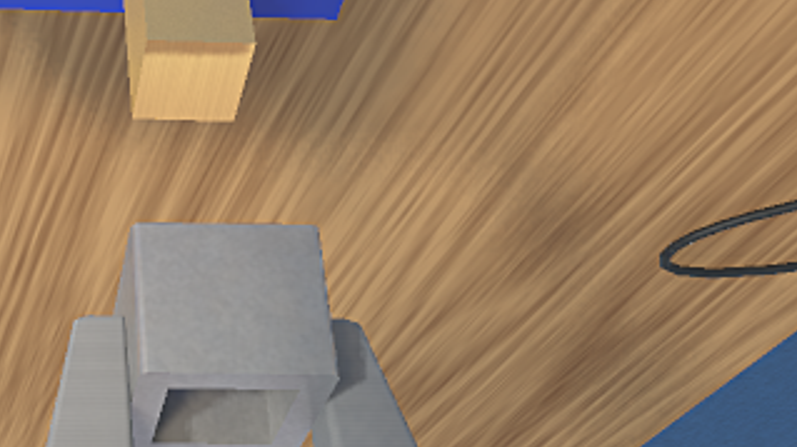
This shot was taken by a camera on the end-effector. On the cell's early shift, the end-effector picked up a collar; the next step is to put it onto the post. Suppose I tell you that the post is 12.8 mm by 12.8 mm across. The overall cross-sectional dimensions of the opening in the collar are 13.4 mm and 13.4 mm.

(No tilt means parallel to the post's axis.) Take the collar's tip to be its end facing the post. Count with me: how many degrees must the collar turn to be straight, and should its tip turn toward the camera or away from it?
5 degrees, away from the camera.

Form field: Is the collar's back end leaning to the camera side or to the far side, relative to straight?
The back end leans 5° to the far side.

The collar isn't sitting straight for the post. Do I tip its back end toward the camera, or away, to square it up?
Toward

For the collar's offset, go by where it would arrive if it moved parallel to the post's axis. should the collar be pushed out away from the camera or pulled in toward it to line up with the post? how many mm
pulled in toward the camera, 3.9 mm

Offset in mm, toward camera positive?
-3.9 mm
